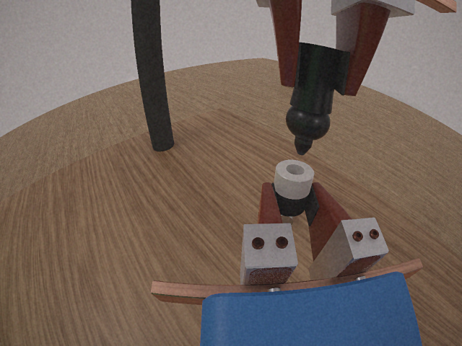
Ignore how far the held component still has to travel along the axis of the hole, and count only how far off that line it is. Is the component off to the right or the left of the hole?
It's off to the right.
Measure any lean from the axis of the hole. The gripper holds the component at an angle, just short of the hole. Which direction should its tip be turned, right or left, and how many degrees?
Right, 2.8 degrees
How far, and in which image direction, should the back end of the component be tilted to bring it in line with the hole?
2.8° to the left
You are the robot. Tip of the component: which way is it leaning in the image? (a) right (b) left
b
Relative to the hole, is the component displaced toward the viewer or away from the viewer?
Toward the viewer
